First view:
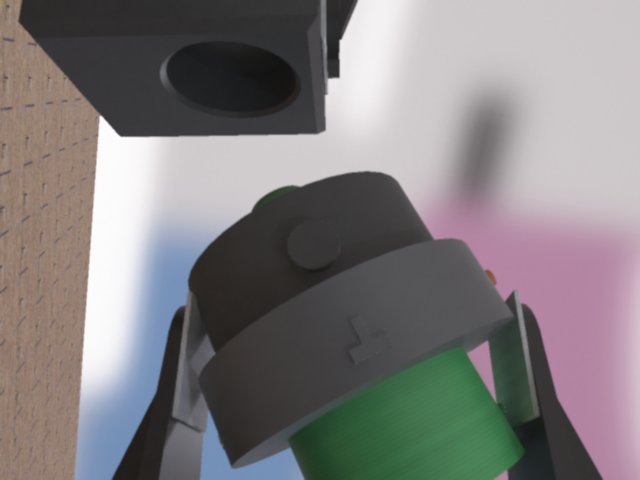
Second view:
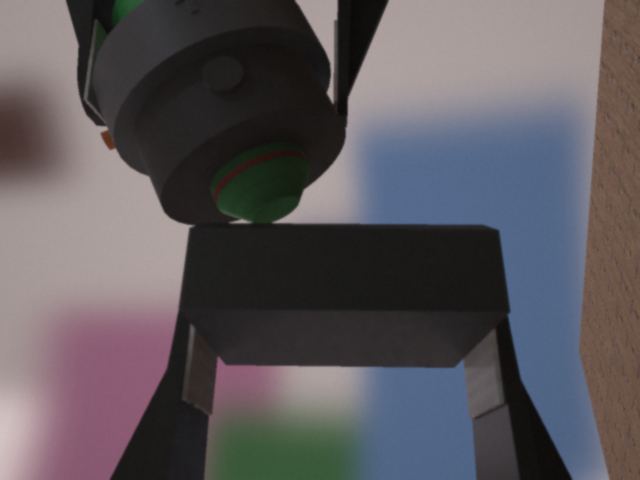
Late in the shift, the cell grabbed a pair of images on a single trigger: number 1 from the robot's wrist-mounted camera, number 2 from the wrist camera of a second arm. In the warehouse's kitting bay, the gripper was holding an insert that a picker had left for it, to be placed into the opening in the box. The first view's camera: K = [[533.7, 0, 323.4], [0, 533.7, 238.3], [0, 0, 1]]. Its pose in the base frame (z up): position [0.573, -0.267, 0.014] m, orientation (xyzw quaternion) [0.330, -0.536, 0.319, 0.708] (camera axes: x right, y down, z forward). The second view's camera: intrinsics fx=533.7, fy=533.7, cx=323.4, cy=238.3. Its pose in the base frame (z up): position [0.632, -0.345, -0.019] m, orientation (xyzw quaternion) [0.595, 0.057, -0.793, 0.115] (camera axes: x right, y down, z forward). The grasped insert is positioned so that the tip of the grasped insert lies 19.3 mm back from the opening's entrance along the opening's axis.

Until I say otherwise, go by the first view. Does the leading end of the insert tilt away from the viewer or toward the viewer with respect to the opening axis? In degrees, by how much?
away, 11°
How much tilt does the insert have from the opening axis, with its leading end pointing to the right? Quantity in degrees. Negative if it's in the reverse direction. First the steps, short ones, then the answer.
Leading end at [277, 202]
50 mm back along its center line: [389, 419]
If it were straight, that would be at [272, 448]
The difference has a component of 110.2 px to the right
At about 5.25 px/mm, that's 110.2 / 5.25 = 21.0 mm
Its back end leans asin(21.0 / 50) = 25° that way, so its leading end points to the left
Answer: -25
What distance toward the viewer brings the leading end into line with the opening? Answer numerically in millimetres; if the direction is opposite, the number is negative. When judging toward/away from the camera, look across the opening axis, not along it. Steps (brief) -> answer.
The first view: leading end at [277, 202], opening at [232, 84]
The second view: leading end at [276, 211], opening at [302, 259]
Let g be the gap along the axis, d the offset away from the first view's camera, and s the offset to the right in the first view
s ≈ 10.4 mm
In the first view it looks 23.8 mm out along the axis: 0.85 g + 0.52 d - 0.03 s = 23.8
In the second view it looks 11.3 mm out along the axis: 0.92 g - 0.38 d - 0.09 s = 11.3
Solving: g = 19.4 mm, d = 14.7 mm
Answer: 14.7
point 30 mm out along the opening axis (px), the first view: [224, 228]
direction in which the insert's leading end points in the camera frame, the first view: [-0.44, -0.82, 0.36]
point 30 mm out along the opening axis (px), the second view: [306, 134]
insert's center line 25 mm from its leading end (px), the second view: [236, 128]
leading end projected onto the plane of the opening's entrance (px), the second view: [271, 286]
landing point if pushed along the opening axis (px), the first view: [279, 123]
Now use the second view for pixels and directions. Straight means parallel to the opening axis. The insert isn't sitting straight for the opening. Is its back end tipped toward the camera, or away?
Toward
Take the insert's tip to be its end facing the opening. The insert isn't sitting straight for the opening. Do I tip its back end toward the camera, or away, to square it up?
Away
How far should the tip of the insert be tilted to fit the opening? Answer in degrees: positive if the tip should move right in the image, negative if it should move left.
-27°
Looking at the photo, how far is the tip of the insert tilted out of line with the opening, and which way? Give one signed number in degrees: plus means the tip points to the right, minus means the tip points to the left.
27°
